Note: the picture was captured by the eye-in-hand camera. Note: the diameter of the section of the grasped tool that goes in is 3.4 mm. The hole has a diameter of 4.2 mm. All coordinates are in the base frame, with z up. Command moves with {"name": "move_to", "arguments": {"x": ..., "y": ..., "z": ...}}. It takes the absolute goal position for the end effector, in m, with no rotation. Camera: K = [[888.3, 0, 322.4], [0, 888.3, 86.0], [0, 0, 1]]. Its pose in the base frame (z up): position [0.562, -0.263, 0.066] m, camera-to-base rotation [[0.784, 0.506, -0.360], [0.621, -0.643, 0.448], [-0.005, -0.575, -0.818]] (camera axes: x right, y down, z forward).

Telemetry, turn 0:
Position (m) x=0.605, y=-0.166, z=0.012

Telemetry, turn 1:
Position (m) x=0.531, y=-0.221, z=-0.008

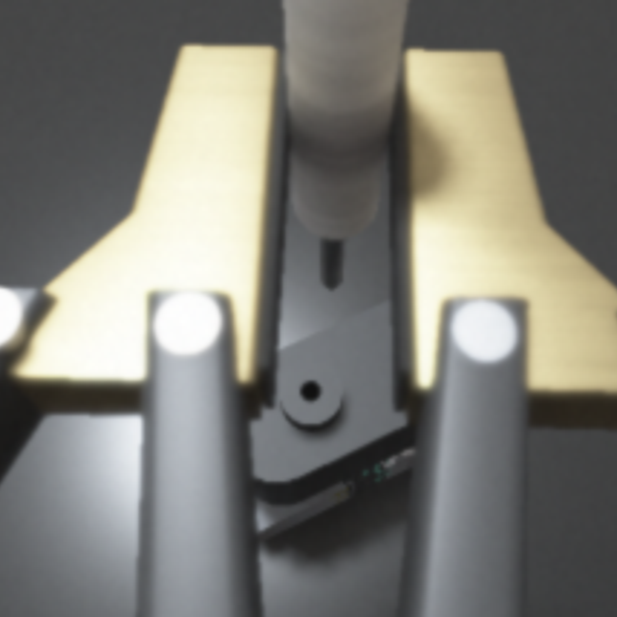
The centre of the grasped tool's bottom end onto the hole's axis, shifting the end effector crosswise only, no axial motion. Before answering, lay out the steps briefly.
Now at x=0.531, y=-0.221, z=-0.008
Move by x=-0.003, y=-0.002, z=0.000
x: 0.531 - 0.003 = 0.528
y: -0.221 - 0.002 = -0.223
z: -0.008 + 0.000 = -0.008
=> {"name": "move_to", "arguments": {"x": 0.528, "y": -0.223, "z": -0.008}}
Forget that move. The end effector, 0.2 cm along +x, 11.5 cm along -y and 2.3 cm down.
{"name": "move_to", "arguments": {"x": 0.533, "y": -0.336, "z": -0.031}}
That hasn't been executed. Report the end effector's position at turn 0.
x=0.605, y=-0.166, z=0.012
